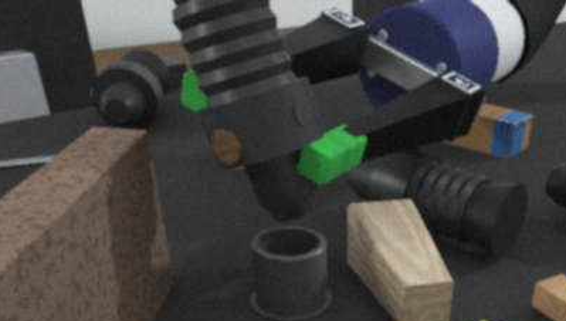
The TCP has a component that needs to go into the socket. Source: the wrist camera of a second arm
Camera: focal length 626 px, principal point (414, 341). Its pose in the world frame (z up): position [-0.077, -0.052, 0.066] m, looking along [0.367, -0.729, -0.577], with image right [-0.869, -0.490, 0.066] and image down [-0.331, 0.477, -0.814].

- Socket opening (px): (288, 241)
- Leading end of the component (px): (295, 214)
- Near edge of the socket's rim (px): (289, 256)
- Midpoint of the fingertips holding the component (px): (252, 129)
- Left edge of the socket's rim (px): (257, 242)
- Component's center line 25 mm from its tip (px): (271, 147)
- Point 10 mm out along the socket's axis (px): (287, 217)
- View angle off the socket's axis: 63°
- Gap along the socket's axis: 11 mm
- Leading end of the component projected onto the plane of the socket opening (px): (297, 240)
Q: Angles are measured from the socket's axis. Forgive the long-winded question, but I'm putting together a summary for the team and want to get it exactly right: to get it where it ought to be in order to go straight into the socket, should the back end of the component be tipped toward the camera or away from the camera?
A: Toward
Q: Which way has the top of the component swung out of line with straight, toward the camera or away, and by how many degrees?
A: Away from the camera, 11°
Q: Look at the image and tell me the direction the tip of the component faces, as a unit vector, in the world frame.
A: [-0.34, -0.04, -0.94]
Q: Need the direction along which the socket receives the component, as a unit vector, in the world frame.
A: [0.00, 0.00, -1.00]
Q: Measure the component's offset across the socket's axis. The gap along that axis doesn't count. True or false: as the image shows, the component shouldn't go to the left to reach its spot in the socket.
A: False
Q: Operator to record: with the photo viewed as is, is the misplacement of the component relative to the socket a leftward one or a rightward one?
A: Rightward
